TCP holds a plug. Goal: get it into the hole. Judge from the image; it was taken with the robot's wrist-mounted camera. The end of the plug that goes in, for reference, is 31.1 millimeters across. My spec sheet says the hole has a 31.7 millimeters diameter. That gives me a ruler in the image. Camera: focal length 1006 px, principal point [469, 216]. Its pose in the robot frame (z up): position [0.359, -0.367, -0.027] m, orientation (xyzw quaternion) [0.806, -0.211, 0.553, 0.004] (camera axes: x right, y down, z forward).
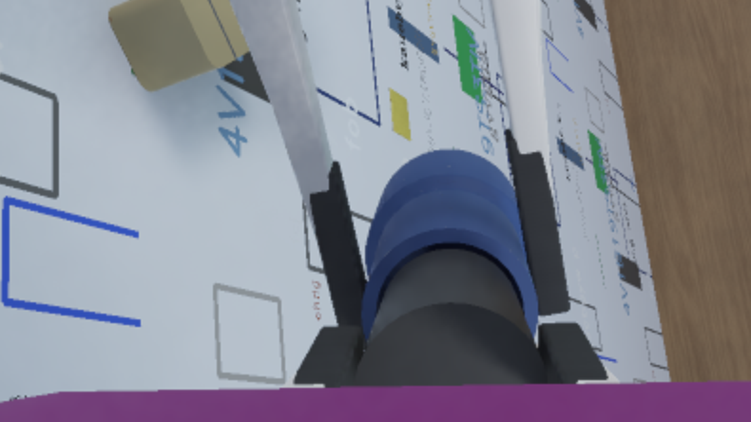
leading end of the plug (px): [450, 316]
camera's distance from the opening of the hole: 21.5 cm

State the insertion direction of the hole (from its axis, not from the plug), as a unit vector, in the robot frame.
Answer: [0.93, -0.05, -0.35]

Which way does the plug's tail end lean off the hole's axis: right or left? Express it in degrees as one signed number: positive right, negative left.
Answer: 0.1

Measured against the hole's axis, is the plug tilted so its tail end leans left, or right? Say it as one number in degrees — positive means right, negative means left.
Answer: 0.1
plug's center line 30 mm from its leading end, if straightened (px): [450, 364]
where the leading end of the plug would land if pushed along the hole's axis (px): [450, 314]
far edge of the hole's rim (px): [450, 384]
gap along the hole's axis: 1.1 mm
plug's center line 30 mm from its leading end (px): [450, 365]
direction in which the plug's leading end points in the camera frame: [-0.02, -0.20, 0.98]

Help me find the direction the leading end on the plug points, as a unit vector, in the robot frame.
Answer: [0.93, -0.04, -0.35]
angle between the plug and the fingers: 5.2 degrees
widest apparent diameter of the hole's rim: 148 px
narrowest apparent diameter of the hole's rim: 142 px
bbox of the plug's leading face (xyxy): [381, 249, 519, 381]
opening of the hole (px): [450, 314]
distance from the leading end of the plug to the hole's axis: 0.0 mm
